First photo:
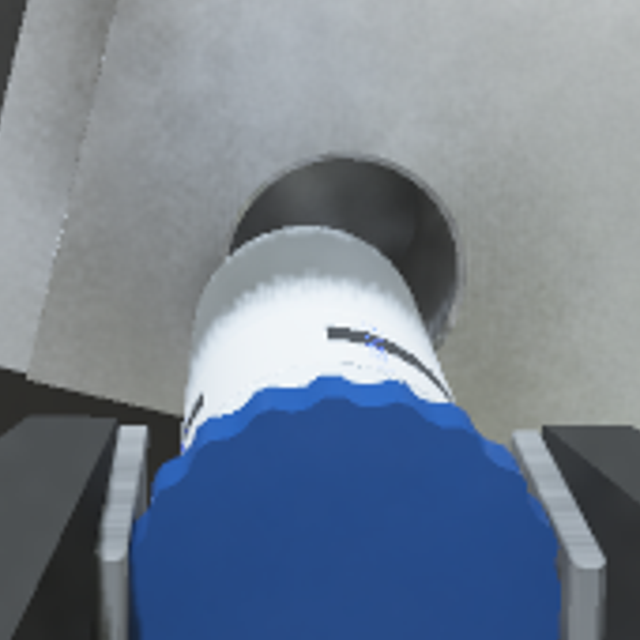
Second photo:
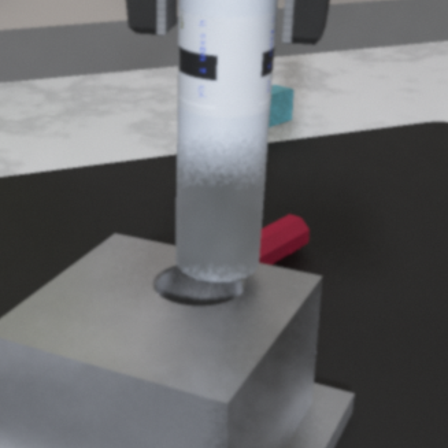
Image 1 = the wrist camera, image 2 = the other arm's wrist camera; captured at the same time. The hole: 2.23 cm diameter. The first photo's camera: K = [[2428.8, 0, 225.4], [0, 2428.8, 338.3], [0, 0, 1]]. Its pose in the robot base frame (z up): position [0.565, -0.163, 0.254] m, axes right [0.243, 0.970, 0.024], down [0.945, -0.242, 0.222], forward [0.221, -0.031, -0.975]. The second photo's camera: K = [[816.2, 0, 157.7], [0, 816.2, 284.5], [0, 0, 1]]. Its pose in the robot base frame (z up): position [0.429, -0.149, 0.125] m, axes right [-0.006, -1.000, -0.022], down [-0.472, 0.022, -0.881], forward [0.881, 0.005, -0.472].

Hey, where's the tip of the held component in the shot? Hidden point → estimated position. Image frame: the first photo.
(306, 336)
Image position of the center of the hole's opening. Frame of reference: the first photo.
(343, 275)
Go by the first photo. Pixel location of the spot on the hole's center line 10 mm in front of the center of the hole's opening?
(350, 296)
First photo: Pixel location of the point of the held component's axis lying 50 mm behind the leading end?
(323, 464)
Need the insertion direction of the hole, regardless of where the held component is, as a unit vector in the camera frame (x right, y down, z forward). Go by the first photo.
[-0.02, -0.22, 0.97]
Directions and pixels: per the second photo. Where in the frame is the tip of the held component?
(216, 264)
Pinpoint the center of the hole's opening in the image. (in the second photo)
(199, 283)
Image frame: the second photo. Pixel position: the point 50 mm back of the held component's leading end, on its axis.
(225, 72)
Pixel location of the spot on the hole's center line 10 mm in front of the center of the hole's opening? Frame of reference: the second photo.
(199, 248)
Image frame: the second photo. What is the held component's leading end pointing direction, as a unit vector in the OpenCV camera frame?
[0.00, 0.86, 0.50]
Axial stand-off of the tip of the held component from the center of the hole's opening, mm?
3.1 mm
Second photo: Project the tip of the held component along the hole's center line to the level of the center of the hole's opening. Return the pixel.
(216, 275)
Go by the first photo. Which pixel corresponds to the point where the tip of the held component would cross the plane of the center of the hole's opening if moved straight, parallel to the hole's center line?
(304, 329)
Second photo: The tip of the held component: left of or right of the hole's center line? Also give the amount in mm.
Right, 4.6 mm
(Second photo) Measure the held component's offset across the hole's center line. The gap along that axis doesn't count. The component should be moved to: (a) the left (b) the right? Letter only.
a
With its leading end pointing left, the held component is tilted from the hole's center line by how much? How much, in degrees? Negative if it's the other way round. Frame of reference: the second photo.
1
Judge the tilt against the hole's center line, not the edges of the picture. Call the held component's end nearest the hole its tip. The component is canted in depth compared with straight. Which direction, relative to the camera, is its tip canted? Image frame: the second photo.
Away from the camera
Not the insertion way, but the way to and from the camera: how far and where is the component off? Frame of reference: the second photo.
4.6 mm too far from the camera
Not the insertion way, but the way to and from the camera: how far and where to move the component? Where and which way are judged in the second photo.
4.6 mm closer to the camera
